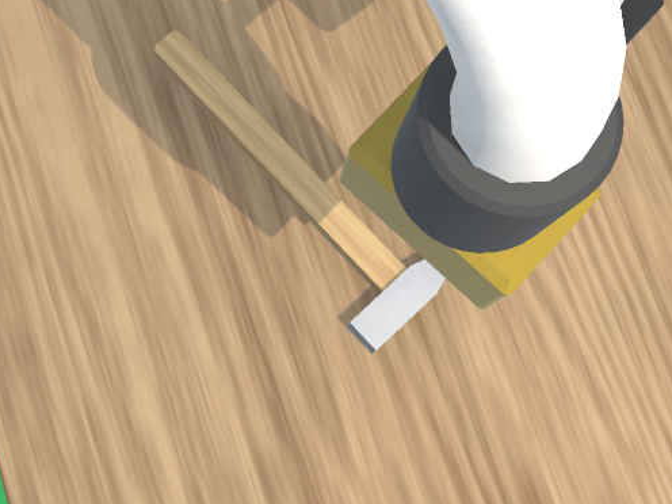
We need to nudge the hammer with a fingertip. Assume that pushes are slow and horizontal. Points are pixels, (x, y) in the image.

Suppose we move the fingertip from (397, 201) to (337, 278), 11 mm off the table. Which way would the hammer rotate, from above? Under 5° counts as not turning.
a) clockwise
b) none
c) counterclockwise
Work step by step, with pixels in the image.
In the image, it goes mostly down.
The center of mass is at (385, 279).
The push's line passes left of the center of mass.
Pushing down, left of the center of mass, turns it counterclockwise.
Answer: c
